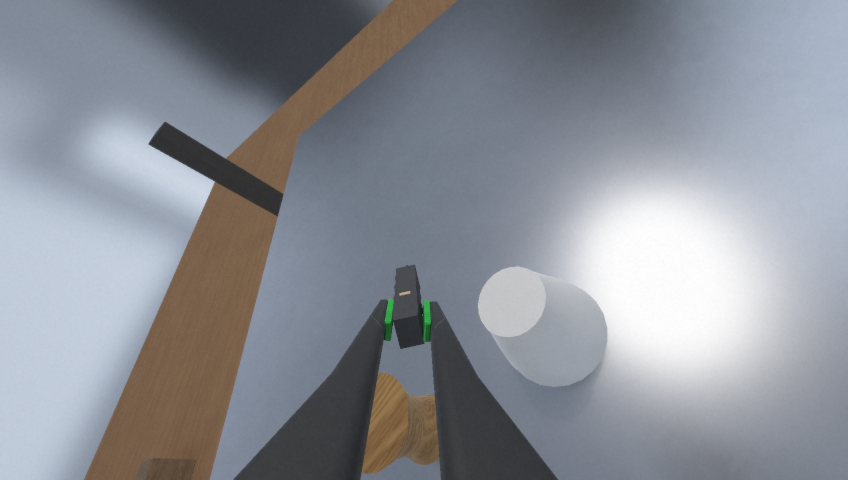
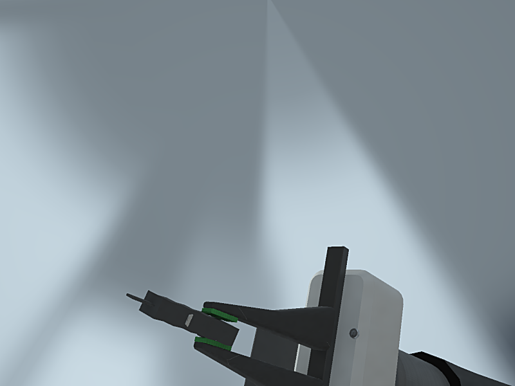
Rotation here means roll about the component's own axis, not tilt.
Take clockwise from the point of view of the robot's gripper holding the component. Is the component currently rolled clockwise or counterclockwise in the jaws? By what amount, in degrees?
counterclockwise, 15°
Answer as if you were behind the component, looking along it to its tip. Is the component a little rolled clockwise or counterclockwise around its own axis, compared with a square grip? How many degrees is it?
counterclockwise, 15°
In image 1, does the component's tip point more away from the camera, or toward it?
away
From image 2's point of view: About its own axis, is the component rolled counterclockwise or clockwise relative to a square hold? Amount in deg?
clockwise, 15°
